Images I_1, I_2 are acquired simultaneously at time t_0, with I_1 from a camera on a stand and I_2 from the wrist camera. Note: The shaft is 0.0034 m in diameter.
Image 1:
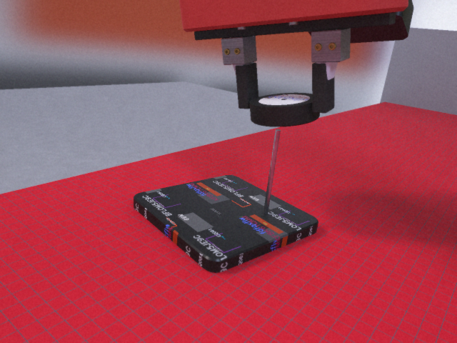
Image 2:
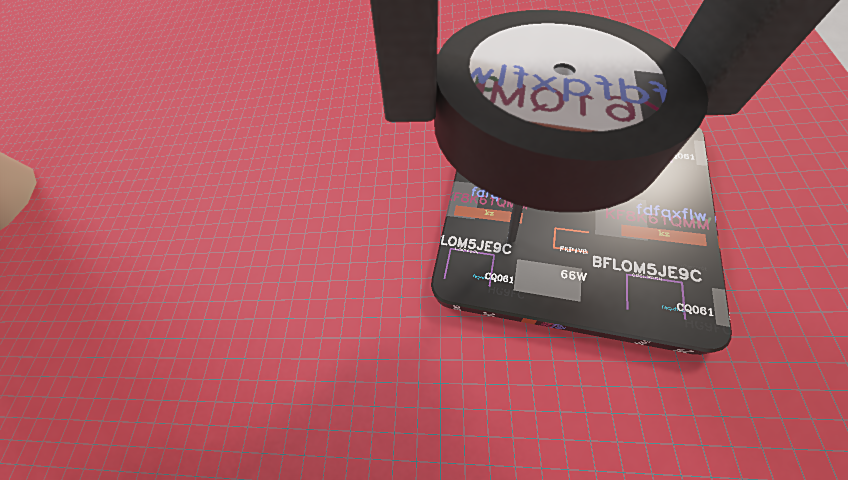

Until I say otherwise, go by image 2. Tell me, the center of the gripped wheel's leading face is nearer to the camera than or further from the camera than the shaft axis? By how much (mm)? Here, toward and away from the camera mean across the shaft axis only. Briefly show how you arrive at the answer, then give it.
Image 2: bottom at (543, 128), shaft at (533, 126)
Image 1: bottom at (284, 118), shaft at (278, 129)
Let g be the gap along the axis, d the offset away from image 2's camera, and s the offset to the right in image 2
s ≈ 2.1 mm
In image 2 it looks -0.1 mm out along the axis: 0.69 g + 0.72 d - 0.01 s = -0.1
In image 1 it looks 8.0 mm out along the axis: 0.97 g - 0.16 d + 0.16 s = 8.0
Solving: g = 6.8 mm, d = -6.6 mm
So: nearer, 6.6 mm
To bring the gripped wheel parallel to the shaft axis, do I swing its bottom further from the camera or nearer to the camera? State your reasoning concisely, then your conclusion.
Bottom at (543, 128)
10 mm back along its center line: (559, 82)
If it were straight, that would be at (553, 87)
The difference has a component of 6.7 px further from the camera
At about 4.01 px/mm, that's 6.7 / 4.01 = 1.7 mm
Its top leans asin(1.7 / 10) = 10° that way, so its bottom points nearer to the camera
So: further
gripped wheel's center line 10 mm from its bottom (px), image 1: (284, 103)
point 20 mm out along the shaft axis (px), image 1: (282, 98)
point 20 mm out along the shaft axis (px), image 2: (549, 45)
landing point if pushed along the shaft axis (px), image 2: (538, 149)
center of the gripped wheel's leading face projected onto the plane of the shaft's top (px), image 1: (283, 127)
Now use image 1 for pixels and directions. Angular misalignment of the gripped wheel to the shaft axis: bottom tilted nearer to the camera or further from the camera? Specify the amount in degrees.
further, 3 degrees
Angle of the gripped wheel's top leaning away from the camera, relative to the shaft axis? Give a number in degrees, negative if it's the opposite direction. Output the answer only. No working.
-3
